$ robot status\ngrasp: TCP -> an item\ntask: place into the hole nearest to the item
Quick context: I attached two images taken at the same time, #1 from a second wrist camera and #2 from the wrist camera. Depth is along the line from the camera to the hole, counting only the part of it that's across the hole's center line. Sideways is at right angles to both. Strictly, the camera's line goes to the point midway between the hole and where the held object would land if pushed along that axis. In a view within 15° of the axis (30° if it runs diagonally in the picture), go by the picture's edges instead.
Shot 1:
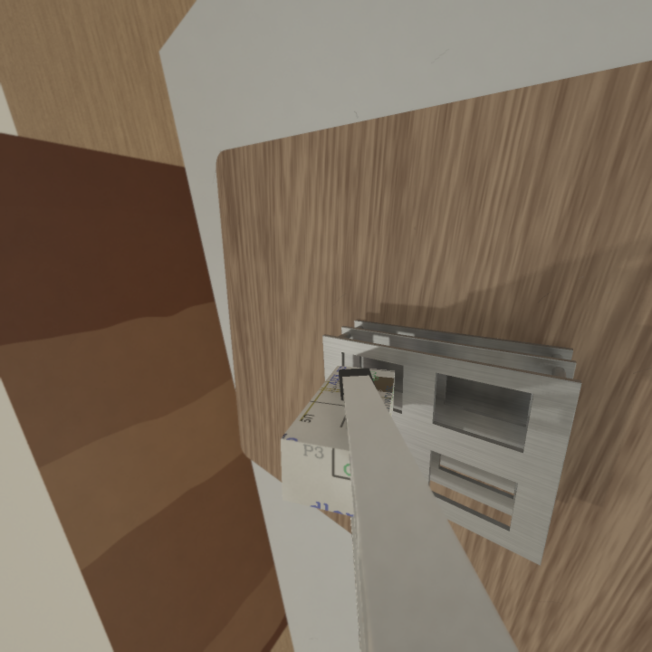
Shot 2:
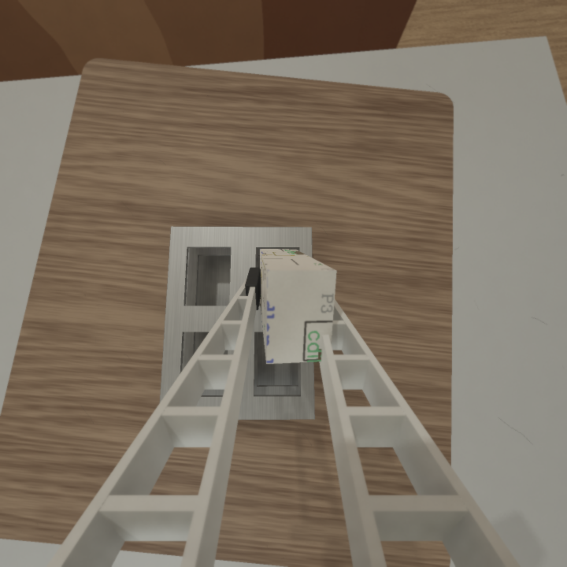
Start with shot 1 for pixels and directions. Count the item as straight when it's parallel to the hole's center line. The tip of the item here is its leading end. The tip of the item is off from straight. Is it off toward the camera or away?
away
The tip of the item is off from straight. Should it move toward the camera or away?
toward
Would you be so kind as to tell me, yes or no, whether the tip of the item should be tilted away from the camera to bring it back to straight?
No
